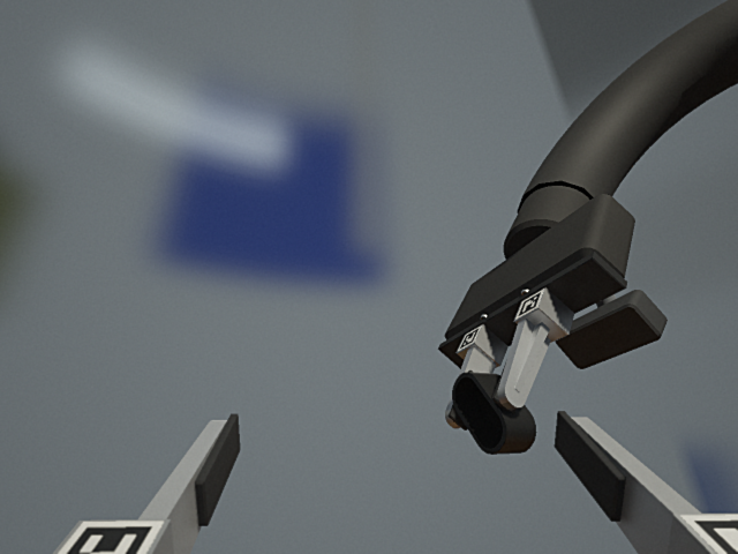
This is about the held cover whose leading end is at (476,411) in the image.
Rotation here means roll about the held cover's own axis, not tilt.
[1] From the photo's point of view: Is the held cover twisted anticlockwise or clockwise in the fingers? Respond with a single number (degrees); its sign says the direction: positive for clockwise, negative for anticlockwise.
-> -30

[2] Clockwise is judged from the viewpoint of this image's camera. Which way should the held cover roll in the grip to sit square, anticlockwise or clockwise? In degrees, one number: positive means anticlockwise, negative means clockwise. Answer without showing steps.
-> -30

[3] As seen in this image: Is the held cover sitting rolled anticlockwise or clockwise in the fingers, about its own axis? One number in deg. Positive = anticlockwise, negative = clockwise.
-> 30

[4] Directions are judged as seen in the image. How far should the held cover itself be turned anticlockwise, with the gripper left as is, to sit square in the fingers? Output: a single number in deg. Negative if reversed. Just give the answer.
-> -30
